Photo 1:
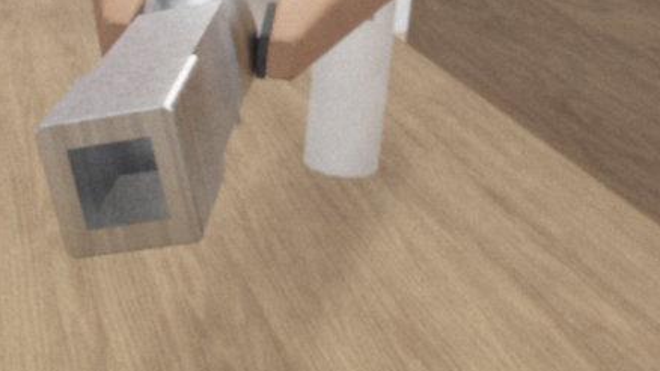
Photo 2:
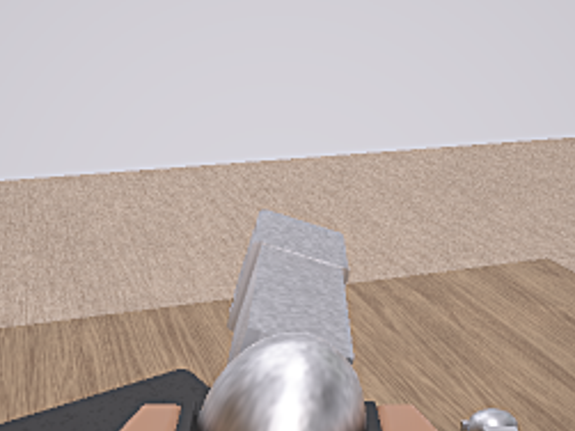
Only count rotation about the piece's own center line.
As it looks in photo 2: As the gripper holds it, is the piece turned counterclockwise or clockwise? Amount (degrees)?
Clockwise, 18°
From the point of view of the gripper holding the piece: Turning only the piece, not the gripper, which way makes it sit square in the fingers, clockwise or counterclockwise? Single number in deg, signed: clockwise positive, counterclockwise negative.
-18
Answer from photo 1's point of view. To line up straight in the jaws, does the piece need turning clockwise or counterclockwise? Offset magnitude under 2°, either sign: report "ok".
Clockwise
